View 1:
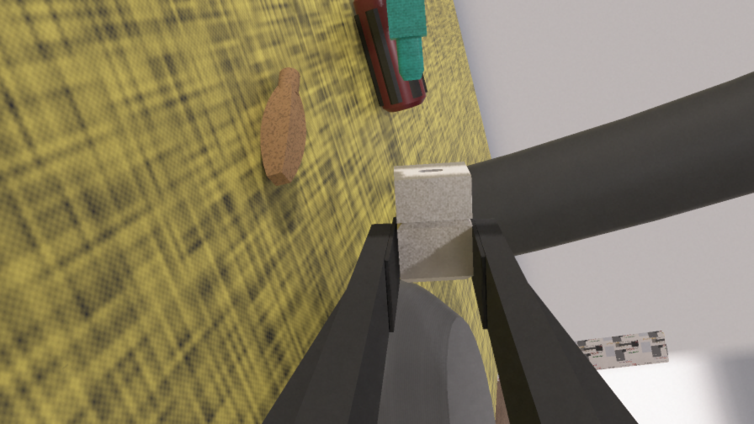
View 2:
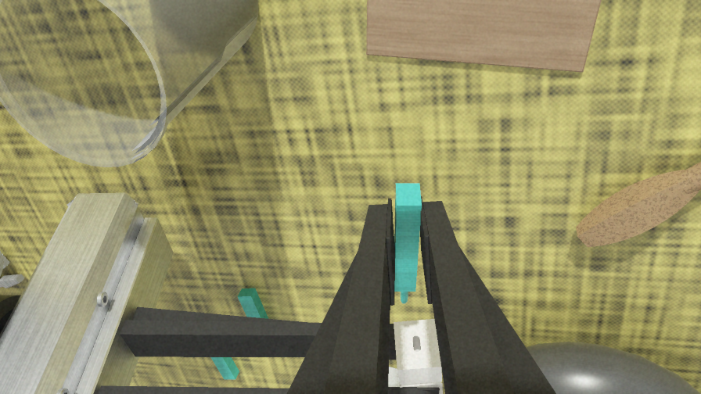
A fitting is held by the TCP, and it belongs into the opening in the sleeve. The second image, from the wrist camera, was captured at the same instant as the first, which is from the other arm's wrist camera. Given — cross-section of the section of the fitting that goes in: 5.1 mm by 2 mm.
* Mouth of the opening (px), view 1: (430, 170)
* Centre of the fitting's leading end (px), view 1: (412, 80)
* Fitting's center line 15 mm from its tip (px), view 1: (405, 3)
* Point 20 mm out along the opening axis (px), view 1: (426, 76)
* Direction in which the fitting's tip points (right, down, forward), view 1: [0.10, 0.97, 0.21]
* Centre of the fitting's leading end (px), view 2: (403, 298)
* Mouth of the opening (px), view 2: (416, 343)
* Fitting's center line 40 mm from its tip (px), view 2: (408, 195)
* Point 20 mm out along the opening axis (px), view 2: (412, 307)
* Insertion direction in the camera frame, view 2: [0.14, 0.69, 0.71]
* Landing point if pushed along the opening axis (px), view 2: (408, 335)
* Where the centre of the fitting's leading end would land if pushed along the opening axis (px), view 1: (417, 174)
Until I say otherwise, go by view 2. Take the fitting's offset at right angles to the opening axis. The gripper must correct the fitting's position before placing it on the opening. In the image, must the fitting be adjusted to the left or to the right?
To the right
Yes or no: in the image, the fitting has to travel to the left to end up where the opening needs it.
No
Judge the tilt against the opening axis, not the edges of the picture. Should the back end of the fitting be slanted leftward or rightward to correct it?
It should be slanted leftward.
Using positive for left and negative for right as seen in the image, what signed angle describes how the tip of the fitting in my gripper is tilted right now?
6°
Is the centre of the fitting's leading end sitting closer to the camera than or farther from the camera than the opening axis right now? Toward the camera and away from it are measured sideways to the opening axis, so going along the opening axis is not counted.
Farther
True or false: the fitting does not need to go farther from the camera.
True
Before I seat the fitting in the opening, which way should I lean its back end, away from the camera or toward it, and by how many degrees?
Toward the camera, by 2 degrees.
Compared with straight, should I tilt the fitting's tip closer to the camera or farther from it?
Farther from the camera.
